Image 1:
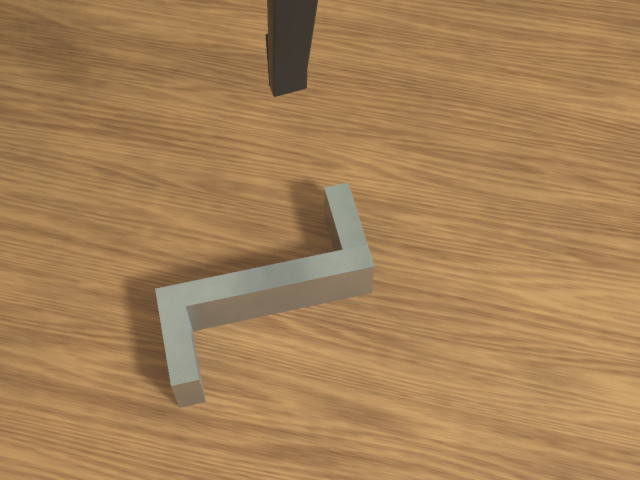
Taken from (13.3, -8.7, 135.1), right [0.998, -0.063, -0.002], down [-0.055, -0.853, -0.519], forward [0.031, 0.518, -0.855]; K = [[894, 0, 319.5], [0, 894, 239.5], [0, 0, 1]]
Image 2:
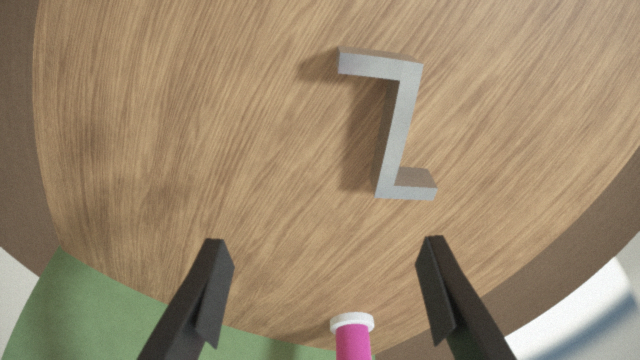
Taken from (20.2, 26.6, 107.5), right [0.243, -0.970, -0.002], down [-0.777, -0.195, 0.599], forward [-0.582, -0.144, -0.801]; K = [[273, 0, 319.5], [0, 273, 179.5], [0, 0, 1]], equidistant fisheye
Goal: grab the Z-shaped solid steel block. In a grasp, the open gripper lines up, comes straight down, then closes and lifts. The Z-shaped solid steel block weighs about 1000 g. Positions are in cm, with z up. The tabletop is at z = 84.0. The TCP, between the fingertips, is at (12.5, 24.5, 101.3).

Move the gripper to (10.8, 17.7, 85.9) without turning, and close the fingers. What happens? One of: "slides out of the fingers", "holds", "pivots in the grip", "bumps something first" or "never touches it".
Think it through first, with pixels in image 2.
Open fingertips: (351, 137) and (426, 138)
Their height above the table: 1.9 cm
Way in: clear.
The fingers overlap it by 1.5 cm from their tips.
Width at the pads: 1.7 cm
Once gripped, the pads press on it about 5° from head-on.
Weight: about 1000 g
Center of mass: (392, 129), 0.8 cm horizontally from the middle of where it's gripped
The pads can hold that.
Answer: holds

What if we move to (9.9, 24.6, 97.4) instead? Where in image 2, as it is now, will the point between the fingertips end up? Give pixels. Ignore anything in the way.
(309, 224)

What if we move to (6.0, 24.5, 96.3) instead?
(298, 252)

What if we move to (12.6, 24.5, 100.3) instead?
(324, 232)

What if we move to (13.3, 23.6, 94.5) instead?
(342, 146)

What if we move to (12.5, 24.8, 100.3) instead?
(317, 234)

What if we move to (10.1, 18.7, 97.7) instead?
(411, 241)
